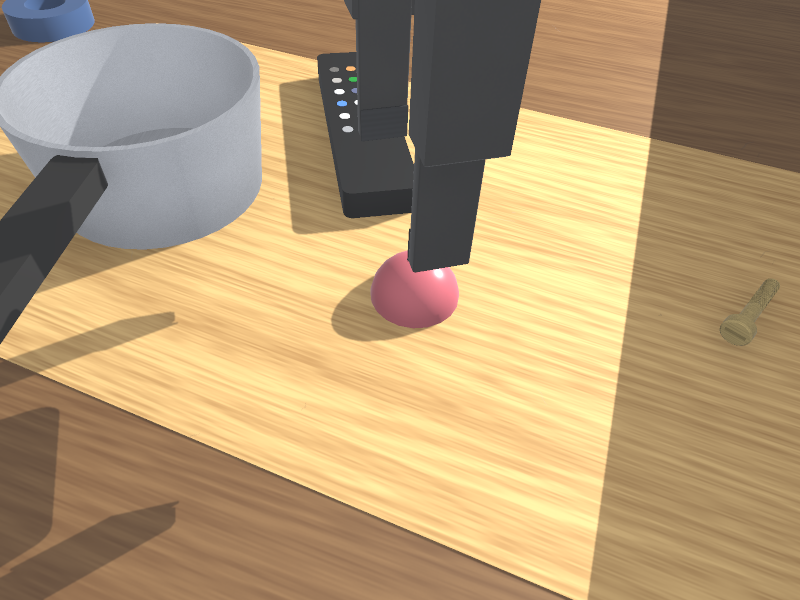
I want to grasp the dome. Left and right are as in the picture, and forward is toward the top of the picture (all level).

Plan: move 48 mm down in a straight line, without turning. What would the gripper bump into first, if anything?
Nothing
